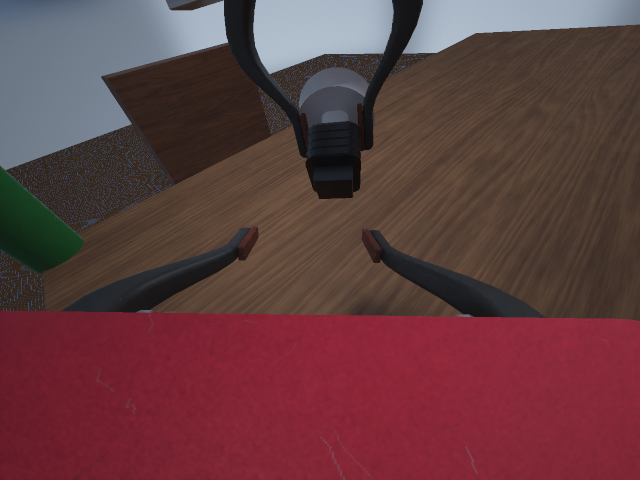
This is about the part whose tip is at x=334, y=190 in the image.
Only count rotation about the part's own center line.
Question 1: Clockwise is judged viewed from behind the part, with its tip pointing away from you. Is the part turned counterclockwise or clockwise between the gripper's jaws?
counterclockwise
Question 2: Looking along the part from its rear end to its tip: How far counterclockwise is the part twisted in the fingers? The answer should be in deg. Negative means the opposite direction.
4.9
